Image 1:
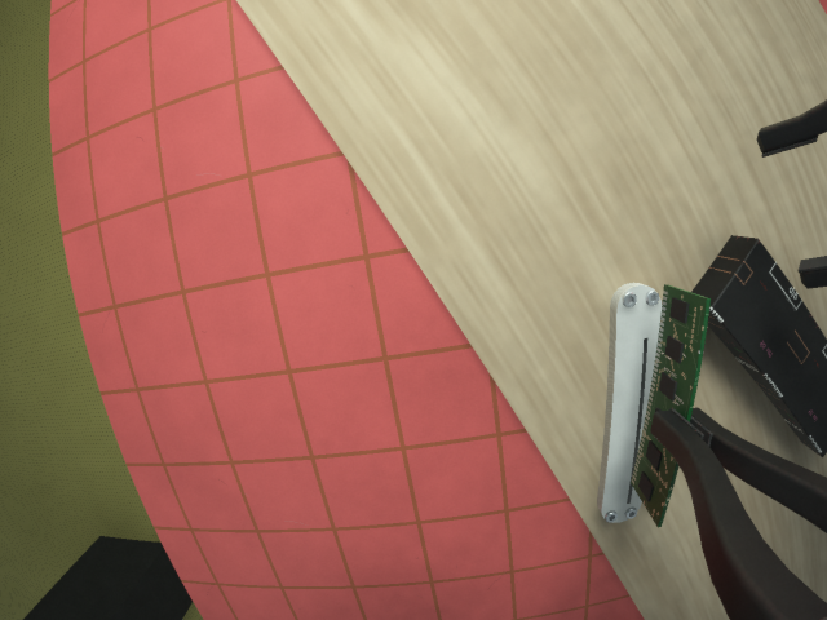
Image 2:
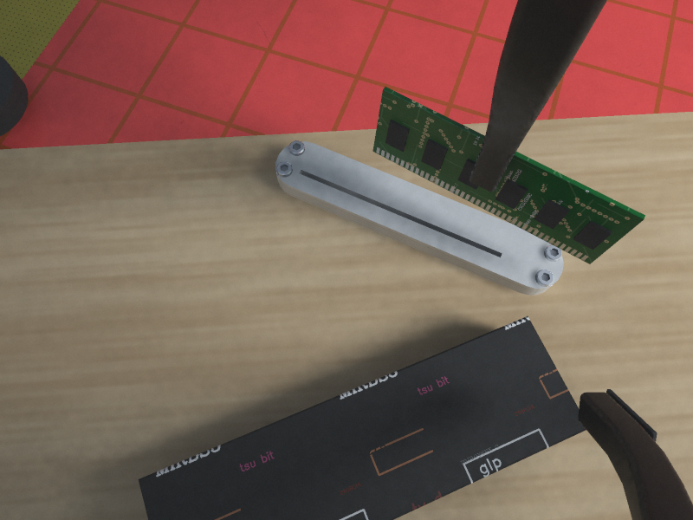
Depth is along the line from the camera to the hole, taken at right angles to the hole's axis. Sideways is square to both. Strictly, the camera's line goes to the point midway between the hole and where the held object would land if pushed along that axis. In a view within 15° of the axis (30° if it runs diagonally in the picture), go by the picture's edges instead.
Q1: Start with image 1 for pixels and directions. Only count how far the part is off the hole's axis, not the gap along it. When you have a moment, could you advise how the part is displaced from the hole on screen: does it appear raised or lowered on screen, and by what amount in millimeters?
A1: Raised, 15.0 mm
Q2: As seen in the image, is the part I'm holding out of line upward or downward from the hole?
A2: upward
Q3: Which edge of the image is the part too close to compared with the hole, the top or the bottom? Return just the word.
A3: top
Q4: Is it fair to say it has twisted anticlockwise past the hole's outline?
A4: No
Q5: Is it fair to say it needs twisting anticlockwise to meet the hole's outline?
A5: Yes
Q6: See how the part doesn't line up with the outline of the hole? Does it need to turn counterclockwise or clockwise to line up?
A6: counterclockwise
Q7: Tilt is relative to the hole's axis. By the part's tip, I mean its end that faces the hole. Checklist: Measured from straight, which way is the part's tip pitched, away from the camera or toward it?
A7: The tip is pitched 2° away from the camera.
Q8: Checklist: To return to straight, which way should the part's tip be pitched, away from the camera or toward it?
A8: The tip should be pitched 2° toward the camera.
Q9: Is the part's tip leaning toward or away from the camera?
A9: It's leaning away from the camera.
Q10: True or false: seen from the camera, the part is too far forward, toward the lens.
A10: True
